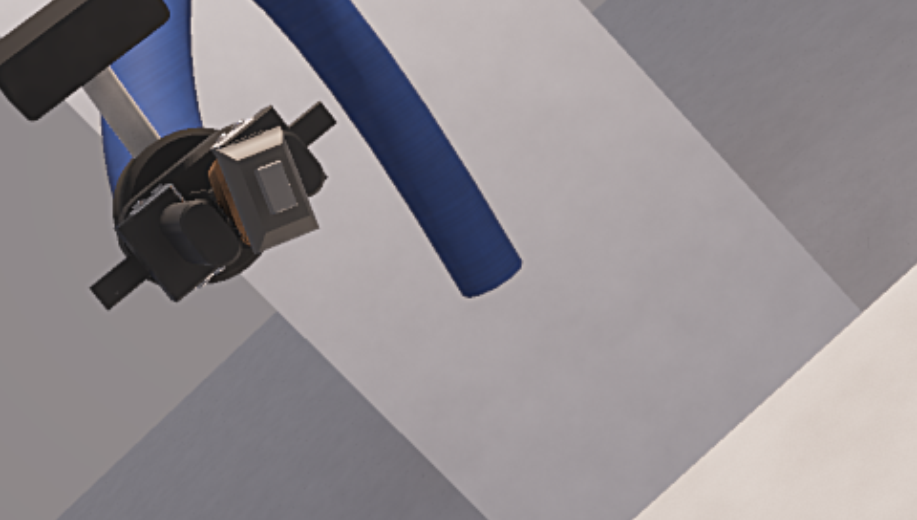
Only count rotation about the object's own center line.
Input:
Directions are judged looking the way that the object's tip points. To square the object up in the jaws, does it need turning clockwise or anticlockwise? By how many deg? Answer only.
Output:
Clockwise, 18°
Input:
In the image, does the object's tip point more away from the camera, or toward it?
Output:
Toward
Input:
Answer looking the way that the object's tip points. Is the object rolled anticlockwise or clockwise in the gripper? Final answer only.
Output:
Anticlockwise
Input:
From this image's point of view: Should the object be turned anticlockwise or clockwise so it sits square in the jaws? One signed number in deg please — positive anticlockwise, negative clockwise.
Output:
18
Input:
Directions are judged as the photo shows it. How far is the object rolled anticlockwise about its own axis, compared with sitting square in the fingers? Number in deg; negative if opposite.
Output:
-18
